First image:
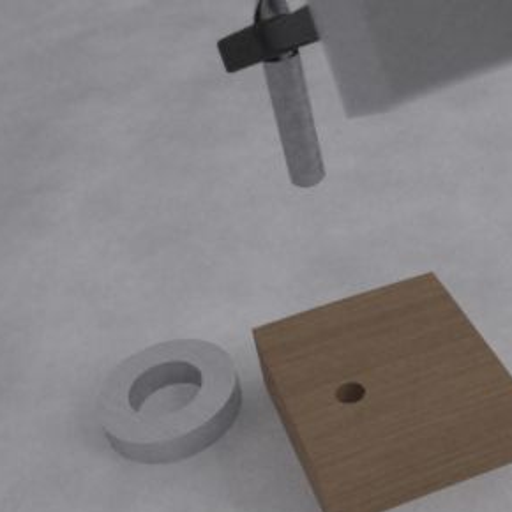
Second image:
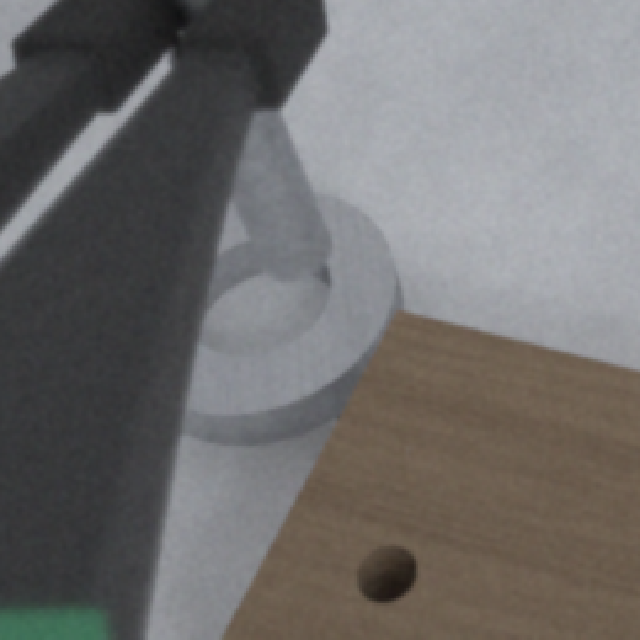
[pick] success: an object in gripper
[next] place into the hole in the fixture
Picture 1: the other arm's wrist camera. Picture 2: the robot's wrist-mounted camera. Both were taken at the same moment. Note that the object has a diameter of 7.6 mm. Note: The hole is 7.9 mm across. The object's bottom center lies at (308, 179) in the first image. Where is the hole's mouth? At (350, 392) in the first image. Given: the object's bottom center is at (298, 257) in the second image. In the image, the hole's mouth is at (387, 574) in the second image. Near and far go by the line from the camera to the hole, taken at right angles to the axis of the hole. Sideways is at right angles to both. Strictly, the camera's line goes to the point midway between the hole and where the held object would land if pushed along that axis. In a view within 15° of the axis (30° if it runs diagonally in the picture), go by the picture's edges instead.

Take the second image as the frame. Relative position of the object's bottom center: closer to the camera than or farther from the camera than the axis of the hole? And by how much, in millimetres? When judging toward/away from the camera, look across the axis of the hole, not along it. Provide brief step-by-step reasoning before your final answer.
The second image: bottom at (298, 257), hole at (387, 574)
The first image: bottom at (308, 179), hole at (350, 392)
Let g be the gap along the axis, d the offset away from the second image's camera, and s the offset to the right in the second image
s ≈ 2.0 mm
In the second image it looks 33.1 mm out along the axis: 0.48 g + 0.88 d - 0.01 s = 33.1
In the first image it looks 47.2 mm out along the axis: 0.72 g + 0.39 d + 0.57 s = 47.2
Solving: g = 61.9 mm, d = 3.9 mm
Final answer: 3.9 mm farther
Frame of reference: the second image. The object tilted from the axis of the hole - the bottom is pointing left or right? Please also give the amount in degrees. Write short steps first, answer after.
Bottom at (298, 257)
30 mm back along its center line: (210, 51)
If it were straight, that would be at (232, 56)
The difference has a component of 18.5 px left
At about 11.42 px/mm, that's 18.5 / 11.42 = 1.6 mm
Its upper end leans asin(1.6 / 30) = 3° that way, so its bottom points right
Final answer: 3 deg right
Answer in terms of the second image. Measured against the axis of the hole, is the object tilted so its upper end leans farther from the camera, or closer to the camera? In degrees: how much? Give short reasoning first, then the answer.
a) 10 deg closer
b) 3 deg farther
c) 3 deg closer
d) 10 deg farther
If it were straight, the object would be seen about 40° from end-on
It's seen about 43° from end-on
Its upper end leans 43 - 40 = 3° farther from the camera, so its bottom points closer to the camera
Final answer: b
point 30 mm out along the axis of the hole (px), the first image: (336, 301)
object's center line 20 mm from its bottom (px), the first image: (290, 99)
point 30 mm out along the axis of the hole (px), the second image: (345, 453)
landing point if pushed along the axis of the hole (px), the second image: (393, 541)
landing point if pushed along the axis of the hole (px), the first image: (340, 384)
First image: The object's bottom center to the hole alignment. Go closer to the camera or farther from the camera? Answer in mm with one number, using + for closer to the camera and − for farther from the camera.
3.9
